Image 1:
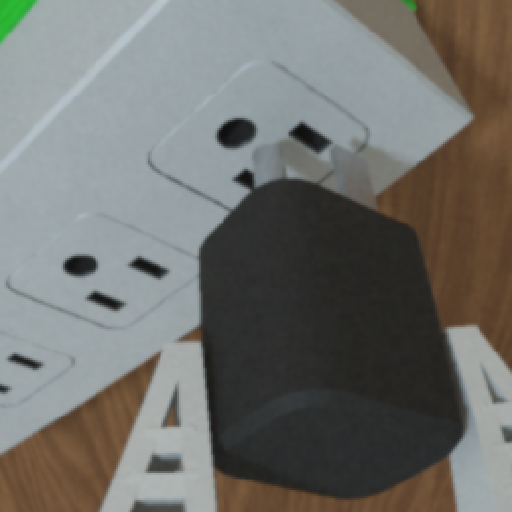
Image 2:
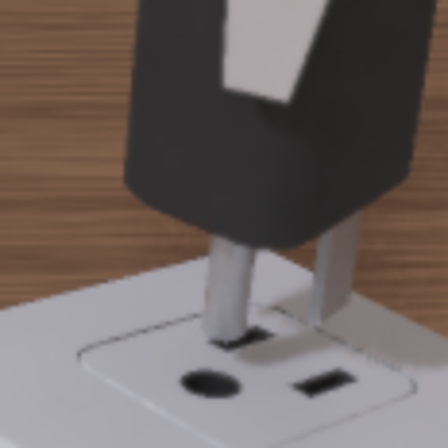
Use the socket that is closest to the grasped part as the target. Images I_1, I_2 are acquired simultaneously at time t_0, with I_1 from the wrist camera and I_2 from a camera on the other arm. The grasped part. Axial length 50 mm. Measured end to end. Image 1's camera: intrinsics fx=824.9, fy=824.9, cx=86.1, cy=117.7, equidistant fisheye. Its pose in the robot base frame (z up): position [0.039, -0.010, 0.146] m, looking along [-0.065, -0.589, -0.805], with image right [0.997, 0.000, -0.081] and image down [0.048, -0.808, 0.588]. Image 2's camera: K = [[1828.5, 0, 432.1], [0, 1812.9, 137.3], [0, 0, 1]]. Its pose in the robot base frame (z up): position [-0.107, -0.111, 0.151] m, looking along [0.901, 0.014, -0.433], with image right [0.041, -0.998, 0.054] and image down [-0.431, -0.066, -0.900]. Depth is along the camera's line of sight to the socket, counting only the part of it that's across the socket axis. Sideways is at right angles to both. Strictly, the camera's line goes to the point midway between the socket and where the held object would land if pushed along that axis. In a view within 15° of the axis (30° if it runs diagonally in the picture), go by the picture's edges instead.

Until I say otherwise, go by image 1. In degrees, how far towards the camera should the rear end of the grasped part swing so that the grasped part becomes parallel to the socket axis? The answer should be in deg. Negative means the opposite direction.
-3.6
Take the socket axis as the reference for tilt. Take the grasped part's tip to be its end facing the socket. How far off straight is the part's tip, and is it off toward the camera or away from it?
3.6°, away from the camera
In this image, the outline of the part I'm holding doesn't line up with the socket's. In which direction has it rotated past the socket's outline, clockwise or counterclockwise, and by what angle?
Counterclockwise, 11.2°.
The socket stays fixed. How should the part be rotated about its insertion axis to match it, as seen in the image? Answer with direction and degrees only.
clockwise 11.2 degrees
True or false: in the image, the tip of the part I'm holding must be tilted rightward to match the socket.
False
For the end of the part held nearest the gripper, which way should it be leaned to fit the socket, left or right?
right
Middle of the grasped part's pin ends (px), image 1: (297, 166)
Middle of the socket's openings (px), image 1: (261, 148)
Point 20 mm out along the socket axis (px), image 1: (289, 245)
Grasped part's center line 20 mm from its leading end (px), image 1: (312, 266)
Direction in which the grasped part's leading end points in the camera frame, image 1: [0.07, -0.66, 0.75]
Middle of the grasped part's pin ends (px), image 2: (254, 311)
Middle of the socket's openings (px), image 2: (250, 371)
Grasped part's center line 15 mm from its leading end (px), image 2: (269, 191)
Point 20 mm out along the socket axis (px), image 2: (276, 200)
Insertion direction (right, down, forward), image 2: [-0.17, 0.94, 0.30]
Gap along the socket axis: 5.0 mm
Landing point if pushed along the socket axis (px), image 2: (248, 352)
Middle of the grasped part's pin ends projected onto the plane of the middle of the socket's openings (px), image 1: (289, 144)
